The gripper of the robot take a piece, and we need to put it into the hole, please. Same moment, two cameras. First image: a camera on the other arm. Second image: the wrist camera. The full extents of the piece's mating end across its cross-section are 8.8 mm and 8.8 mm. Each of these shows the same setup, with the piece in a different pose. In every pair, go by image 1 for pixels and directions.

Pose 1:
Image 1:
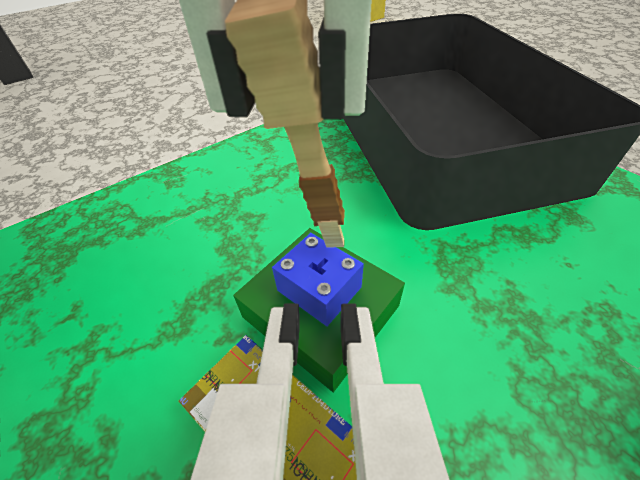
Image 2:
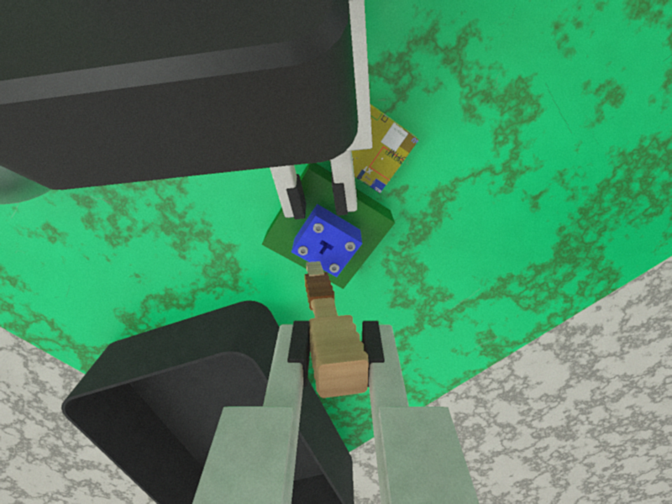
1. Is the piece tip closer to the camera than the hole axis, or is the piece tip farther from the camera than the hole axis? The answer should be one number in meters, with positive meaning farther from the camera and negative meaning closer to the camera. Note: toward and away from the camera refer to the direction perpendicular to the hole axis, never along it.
0.0083
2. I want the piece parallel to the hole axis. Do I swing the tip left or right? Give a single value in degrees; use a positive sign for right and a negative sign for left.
-10
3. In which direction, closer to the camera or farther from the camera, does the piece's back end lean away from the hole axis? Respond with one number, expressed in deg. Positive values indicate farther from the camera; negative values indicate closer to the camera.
-6
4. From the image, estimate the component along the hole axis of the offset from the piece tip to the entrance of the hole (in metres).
0.0088

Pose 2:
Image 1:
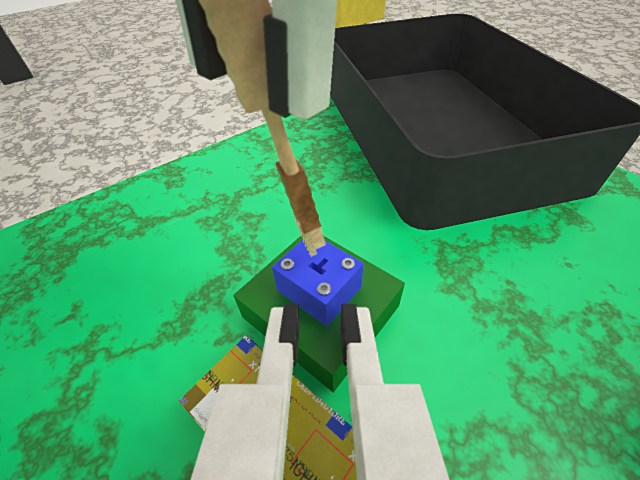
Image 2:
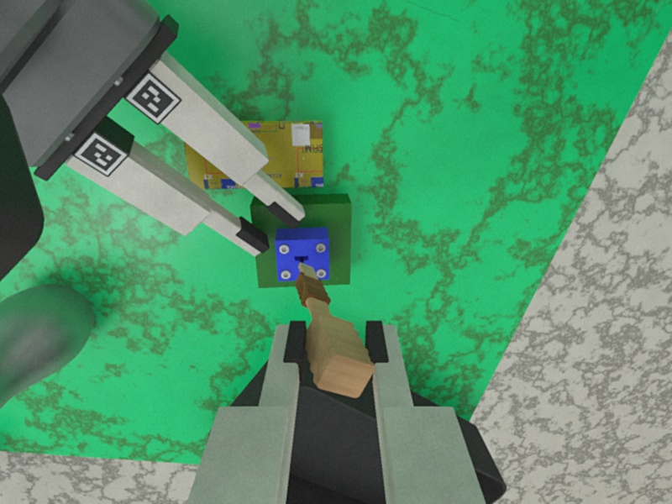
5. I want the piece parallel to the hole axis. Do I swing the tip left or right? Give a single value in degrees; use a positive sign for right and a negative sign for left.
-10
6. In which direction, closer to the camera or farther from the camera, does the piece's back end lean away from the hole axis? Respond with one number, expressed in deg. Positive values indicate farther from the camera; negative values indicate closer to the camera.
2
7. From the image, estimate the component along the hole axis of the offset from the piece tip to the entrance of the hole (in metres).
0.0136

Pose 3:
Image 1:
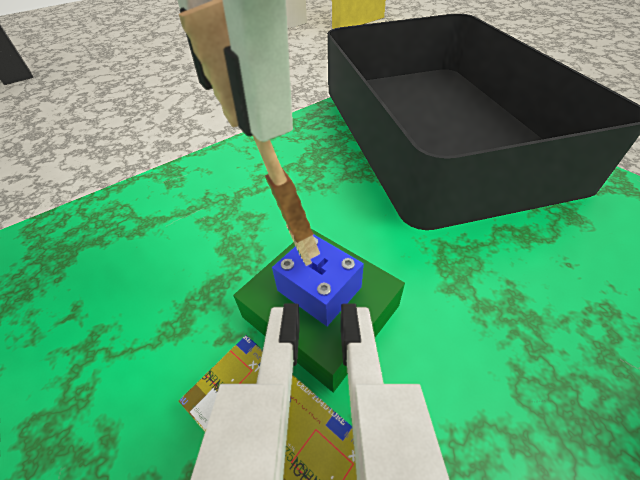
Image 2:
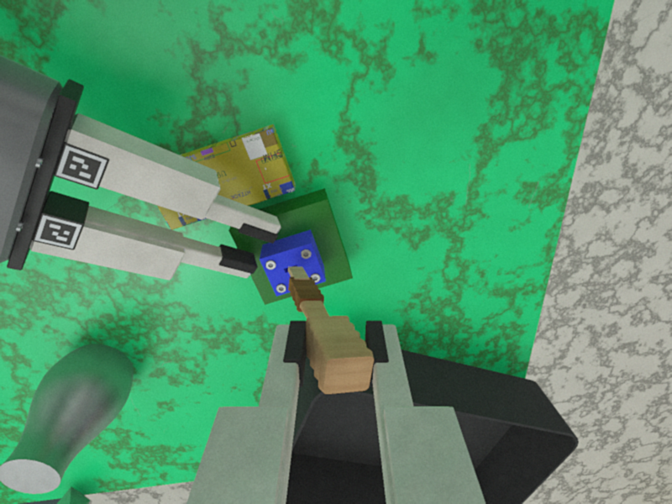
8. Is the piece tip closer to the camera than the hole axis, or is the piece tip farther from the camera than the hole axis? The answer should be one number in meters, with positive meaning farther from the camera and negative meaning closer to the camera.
-0.0006
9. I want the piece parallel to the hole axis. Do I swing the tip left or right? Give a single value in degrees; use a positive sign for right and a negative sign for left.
-13
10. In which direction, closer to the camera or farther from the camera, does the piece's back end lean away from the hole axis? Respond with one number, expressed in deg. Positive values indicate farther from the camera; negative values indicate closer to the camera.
7
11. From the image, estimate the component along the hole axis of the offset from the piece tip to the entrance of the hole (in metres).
0.0077

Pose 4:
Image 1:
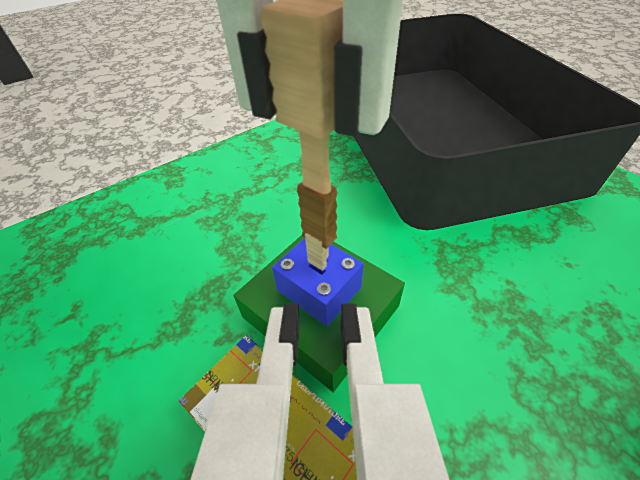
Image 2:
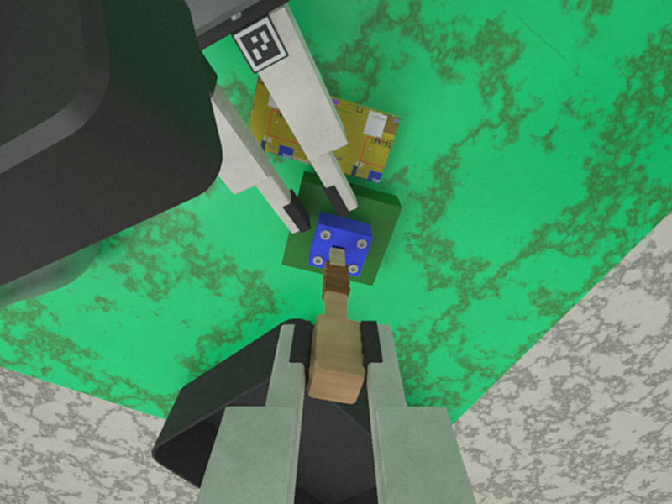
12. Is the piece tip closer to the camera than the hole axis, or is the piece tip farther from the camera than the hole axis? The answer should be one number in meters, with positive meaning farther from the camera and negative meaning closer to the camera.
-0.0022
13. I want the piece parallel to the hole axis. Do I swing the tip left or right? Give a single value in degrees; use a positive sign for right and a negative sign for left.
0
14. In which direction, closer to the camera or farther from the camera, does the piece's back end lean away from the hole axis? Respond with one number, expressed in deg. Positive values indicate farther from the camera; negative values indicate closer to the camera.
0
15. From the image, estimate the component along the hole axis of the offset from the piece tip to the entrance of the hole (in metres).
0.0061

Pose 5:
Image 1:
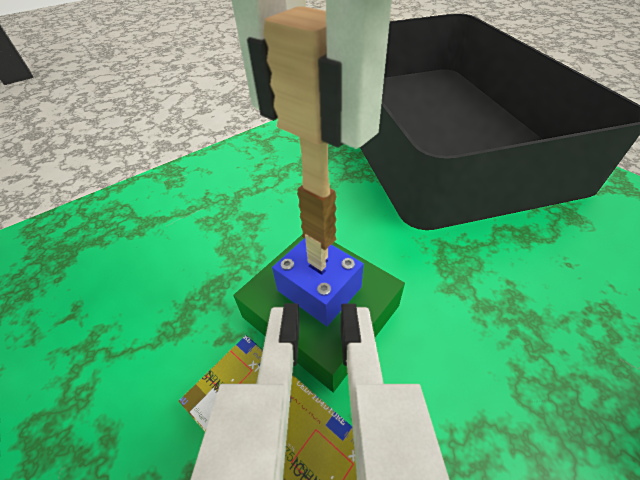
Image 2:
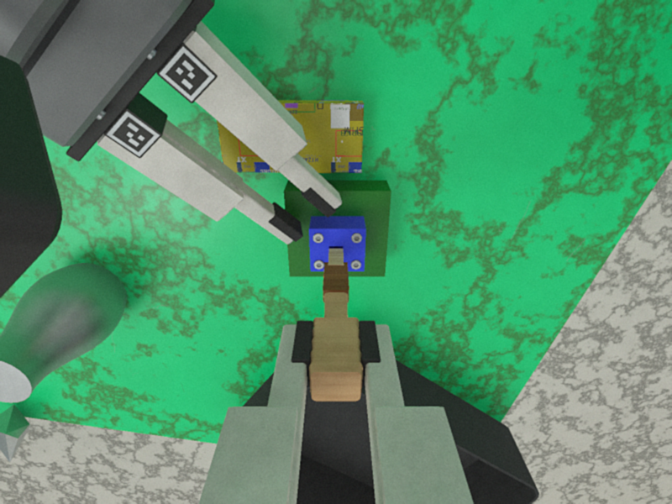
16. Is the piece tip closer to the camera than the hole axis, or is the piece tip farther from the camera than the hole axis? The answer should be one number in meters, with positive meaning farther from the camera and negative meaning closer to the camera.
0.0000
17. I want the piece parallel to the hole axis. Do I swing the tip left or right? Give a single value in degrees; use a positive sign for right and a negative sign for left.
0
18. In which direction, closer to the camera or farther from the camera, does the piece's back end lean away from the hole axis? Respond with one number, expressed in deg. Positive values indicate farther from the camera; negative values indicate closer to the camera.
0
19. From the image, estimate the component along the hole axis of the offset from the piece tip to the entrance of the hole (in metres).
0.0027
